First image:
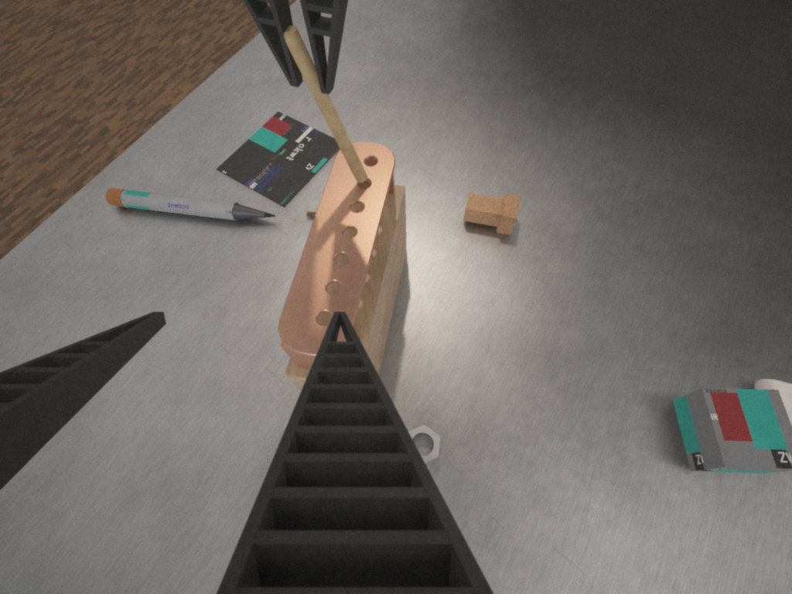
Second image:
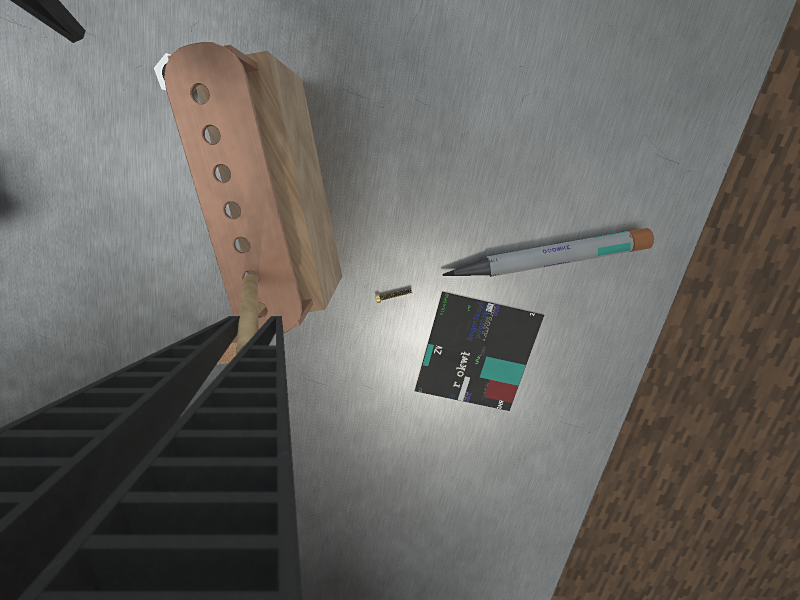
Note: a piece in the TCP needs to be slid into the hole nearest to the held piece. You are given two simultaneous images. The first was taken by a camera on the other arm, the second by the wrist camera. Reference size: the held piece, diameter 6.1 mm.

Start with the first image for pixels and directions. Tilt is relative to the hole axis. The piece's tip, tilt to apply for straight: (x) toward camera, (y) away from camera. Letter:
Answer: y

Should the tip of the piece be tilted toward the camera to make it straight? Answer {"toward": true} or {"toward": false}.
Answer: {"toward": false}

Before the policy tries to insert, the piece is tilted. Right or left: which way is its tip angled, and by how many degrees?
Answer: Right, 15 degrees

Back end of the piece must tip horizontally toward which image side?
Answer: Right
